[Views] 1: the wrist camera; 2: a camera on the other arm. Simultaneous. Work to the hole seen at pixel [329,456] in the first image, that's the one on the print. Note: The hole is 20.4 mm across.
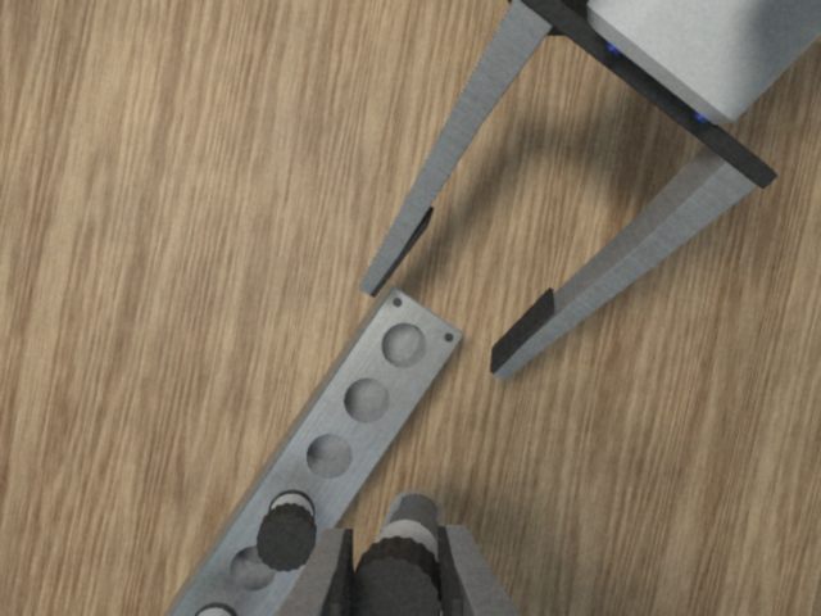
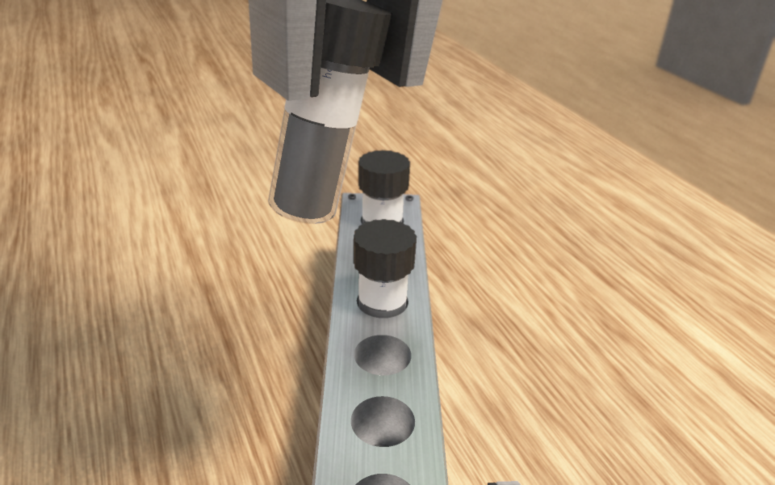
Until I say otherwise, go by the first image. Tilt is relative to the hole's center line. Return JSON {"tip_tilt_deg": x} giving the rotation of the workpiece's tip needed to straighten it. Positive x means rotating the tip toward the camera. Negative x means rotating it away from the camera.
{"tip_tilt_deg": 3}

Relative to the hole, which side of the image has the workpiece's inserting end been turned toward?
Right

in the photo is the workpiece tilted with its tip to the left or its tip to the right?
right

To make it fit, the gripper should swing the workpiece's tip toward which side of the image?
Left

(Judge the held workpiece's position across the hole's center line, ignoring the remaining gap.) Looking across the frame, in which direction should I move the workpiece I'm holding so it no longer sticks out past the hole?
To the left.

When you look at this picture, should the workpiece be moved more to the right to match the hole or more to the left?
left

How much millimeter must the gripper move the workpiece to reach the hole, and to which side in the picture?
29.3 mm to the left
